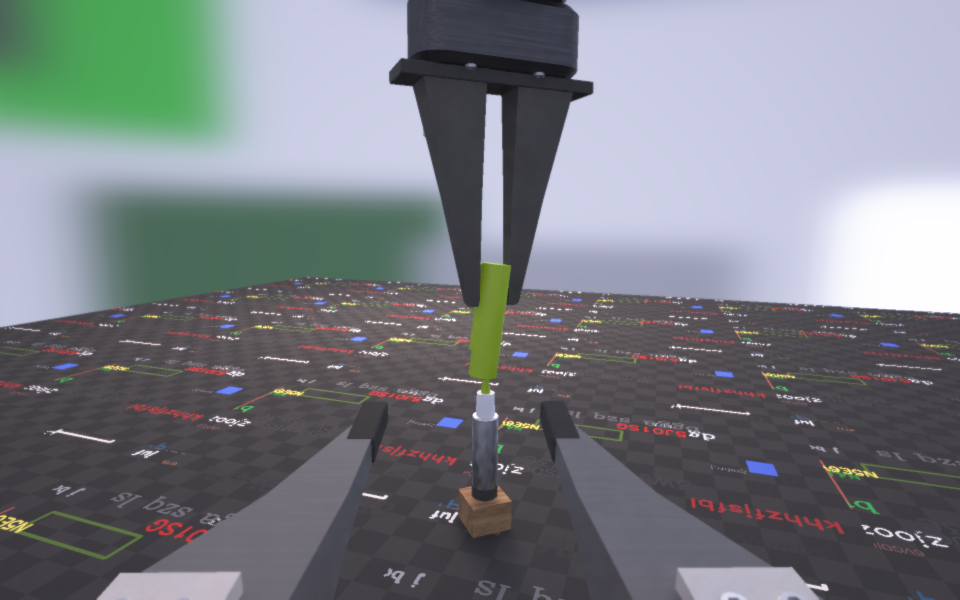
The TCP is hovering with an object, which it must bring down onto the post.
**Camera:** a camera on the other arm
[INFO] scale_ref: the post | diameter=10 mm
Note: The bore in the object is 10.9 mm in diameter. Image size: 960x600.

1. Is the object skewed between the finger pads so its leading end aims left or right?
Left
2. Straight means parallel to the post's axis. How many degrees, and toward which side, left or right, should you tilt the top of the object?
7 degrees, left
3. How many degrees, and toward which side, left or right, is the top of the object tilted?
7 degrees, right
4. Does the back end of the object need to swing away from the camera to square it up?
No
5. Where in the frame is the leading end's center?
(482, 375)
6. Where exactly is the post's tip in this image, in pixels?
(485, 377)
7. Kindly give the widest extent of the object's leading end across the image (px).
28 px
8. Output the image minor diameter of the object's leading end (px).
7 px
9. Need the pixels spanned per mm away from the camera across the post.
0.6
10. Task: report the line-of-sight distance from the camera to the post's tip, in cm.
27.0 cm
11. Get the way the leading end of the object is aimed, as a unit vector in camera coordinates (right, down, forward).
[-0.12, 0.99, 0.12]
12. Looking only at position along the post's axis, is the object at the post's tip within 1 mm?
Yes
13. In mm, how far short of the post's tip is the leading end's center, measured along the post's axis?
1.0 mm
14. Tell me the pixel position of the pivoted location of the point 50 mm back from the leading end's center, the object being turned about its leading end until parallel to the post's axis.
(483, 278)
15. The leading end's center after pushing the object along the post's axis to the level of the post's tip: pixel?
(482, 377)
